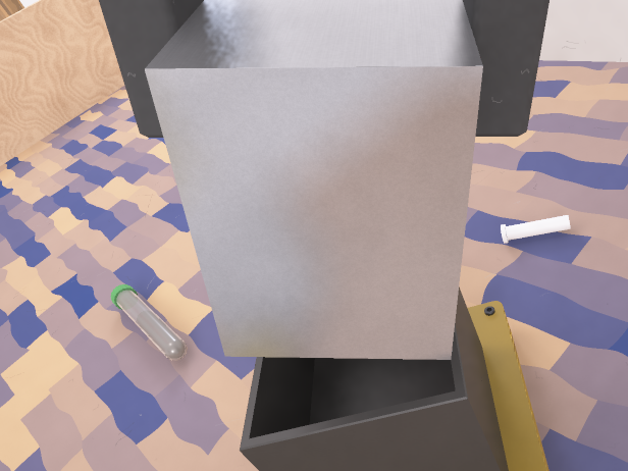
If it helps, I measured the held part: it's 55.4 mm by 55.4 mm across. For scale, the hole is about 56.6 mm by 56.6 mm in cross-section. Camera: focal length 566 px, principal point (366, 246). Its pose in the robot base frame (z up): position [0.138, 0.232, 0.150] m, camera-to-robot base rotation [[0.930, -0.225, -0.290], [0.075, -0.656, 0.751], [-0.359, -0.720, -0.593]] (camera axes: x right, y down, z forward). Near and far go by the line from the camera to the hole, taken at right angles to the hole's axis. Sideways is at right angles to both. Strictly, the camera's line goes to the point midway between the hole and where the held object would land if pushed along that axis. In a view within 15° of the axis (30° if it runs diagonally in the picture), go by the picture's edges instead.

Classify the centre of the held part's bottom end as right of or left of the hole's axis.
right

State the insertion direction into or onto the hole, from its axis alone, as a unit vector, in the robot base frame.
[0.00, 0.00, -1.00]

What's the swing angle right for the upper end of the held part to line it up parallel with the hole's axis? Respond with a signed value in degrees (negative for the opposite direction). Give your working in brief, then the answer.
Leading end at (344, 281)
50 mm back along its center line: (334, 118)
If it were straight, that would be at (261, 132)
The difference has a component of 68.1 px right
At about 4.37 px/mm, that's 68.1 / 4.37 = 15.6 mm
Its upper end leans asin(15.6 / 50) = 18° that way, so its leading end points left
Answer: -18

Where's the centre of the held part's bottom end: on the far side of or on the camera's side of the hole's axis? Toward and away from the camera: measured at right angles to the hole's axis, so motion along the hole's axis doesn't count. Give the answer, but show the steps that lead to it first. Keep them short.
Leading end at (344, 281), hole at (349, 332)
Gap along the axis ≈ 15.1 mm
Pushed straight in, it lands at (364, 315)
Its miss has a component of 7.0 px away from the camera
Scale that way ≈ 2.31 px/mm
Offset = 7.0 / 2.31 = 3.0 mm
Answer: far side

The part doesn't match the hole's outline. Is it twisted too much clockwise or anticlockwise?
clockwise

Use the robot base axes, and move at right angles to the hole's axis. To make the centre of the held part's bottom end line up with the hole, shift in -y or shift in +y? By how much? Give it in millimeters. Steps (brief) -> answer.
Move right ≈ -6.1 mm, along [0.89, 0.45, 0.00]
Move away from the camera ≈ -3.0 mm, along [-0.45, 0.89, 0.00]
y: -6.1 × 0.45 + -3.0 × 0.89 = -5.4 mm
Answer: 5.4 mm -y

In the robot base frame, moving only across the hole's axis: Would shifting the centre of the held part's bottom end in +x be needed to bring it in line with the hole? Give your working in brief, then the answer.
Move right ≈ -6.1 mm, along [0.89, 0.45, 0.00]
Move away from the camera ≈ -3.0 mm, along [-0.45, 0.89, 0.00]
x: -6.1 × 0.89 + -3.0 × -0.45 = -4.1 mm
Answer: no

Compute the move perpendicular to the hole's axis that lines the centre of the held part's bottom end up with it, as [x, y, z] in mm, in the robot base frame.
[-4.1, -5.5, 0.0]

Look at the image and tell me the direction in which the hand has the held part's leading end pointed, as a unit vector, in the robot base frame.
[-0.34, -0.03, -0.94]
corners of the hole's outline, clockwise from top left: (274, 290), (432, 244), (455, 391), (248, 438)
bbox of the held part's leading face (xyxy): [225, 221, 450, 359]
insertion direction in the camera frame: [0.36, 0.72, 0.59]
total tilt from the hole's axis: 20°
